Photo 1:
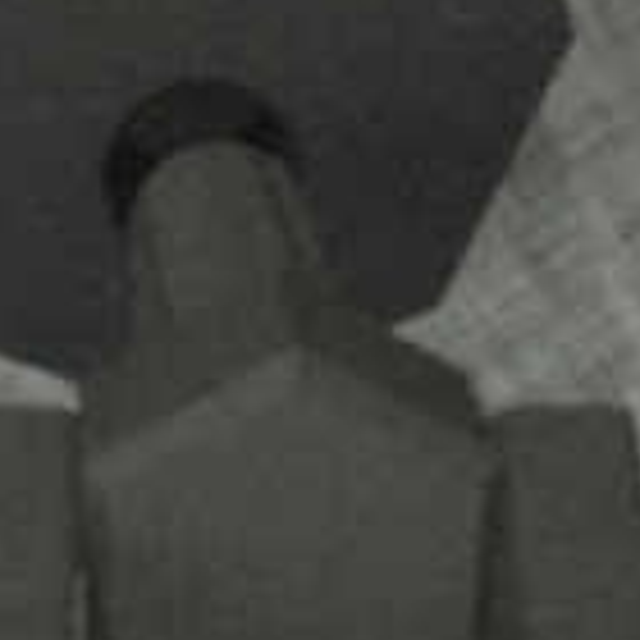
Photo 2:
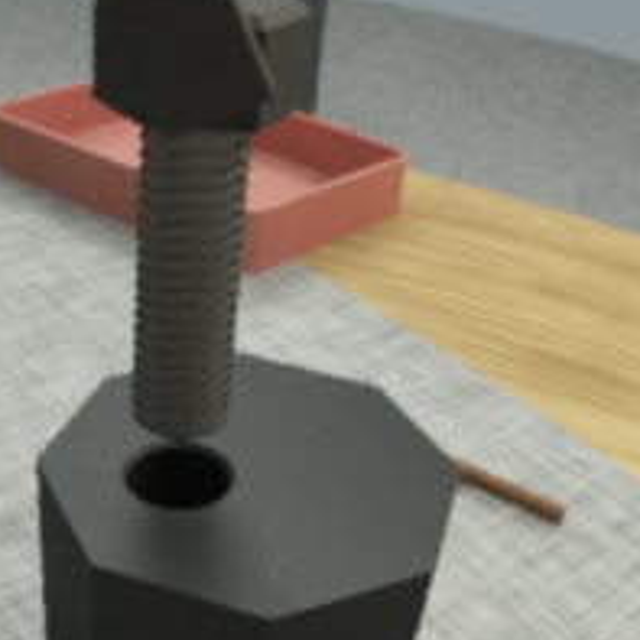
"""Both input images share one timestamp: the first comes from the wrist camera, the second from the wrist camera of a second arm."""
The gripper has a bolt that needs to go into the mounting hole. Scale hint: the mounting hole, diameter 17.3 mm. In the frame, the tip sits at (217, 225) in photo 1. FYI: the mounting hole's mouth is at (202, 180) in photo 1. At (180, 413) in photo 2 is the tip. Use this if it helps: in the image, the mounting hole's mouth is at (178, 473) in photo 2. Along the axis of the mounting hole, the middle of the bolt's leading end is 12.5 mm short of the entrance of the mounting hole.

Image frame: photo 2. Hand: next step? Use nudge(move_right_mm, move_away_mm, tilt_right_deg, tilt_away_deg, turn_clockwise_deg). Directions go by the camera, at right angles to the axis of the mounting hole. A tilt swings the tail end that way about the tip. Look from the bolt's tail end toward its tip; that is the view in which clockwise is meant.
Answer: nudge(0.2, 0.5, 0, 0, 0)

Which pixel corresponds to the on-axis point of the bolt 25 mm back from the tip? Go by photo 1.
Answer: (238, 328)

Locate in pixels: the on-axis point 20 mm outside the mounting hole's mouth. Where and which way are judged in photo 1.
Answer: (216, 250)

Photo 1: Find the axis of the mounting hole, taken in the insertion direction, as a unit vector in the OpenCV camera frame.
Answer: [0.00, -0.46, 0.89]

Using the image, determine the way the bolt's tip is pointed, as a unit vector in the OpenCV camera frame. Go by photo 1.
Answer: [0.00, -0.46, 0.89]

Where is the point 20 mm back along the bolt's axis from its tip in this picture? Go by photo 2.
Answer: (186, 303)

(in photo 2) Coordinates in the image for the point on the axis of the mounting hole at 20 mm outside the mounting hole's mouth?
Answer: (184, 372)

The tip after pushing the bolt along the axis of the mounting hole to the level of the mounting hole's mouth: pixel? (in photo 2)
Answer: (176, 475)

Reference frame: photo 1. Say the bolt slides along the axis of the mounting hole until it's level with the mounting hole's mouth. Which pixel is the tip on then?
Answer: (208, 182)
